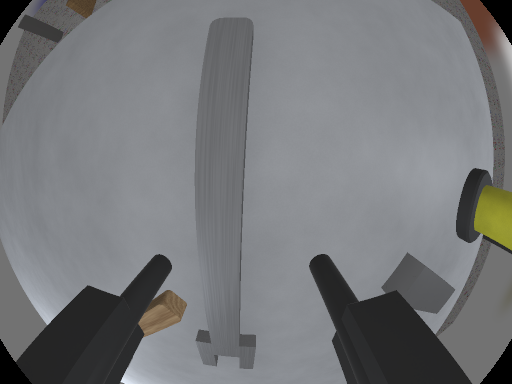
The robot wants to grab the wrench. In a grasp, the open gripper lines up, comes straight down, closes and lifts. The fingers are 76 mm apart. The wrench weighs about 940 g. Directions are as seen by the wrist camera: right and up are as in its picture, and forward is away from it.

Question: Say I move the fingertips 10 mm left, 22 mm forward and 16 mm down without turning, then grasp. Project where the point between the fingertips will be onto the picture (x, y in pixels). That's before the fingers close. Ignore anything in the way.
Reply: [226, 274]

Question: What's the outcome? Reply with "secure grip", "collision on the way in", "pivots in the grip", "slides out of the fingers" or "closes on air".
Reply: secure grip
